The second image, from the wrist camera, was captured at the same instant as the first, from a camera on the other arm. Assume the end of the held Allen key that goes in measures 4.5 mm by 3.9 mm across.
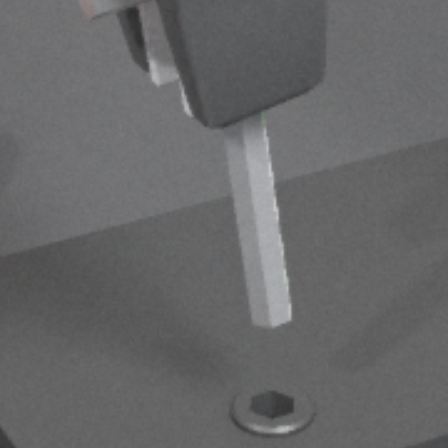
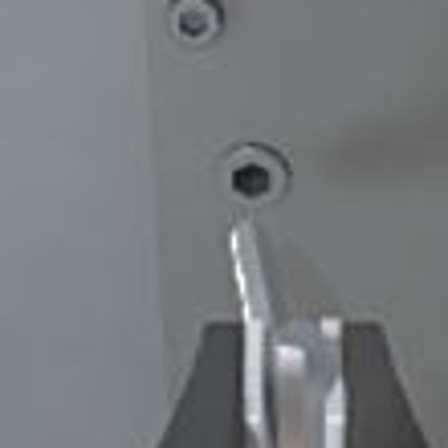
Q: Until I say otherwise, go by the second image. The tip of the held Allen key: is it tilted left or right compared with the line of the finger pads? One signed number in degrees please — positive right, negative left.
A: -8
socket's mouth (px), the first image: (272, 404)
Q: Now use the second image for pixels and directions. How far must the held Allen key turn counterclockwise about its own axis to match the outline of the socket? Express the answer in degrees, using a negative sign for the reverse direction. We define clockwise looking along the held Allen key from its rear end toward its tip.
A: 0
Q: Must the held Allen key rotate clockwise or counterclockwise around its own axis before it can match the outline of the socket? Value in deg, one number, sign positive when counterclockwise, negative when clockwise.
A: 0
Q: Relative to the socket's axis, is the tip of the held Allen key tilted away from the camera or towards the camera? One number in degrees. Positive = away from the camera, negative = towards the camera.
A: 6
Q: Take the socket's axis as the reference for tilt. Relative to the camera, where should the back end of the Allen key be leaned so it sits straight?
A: Away from the camera
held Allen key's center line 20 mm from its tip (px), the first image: (246, 141)
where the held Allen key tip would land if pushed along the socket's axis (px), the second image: (252, 179)
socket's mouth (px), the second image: (251, 180)
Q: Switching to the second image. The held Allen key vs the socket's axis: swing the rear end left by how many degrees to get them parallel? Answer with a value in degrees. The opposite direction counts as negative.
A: 8
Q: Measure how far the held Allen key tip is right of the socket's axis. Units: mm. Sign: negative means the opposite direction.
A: 0.0
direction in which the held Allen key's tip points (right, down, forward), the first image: [0.16, 0.85, 0.50]
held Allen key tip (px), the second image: (249, 235)
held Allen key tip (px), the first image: (272, 319)
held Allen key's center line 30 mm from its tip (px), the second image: (286, 401)
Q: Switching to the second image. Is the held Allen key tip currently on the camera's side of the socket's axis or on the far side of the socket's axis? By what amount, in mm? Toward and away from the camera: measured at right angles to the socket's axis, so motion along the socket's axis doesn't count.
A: camera's side, 0.2 mm
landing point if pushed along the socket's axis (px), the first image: (270, 404)
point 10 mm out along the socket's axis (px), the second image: (249, 232)
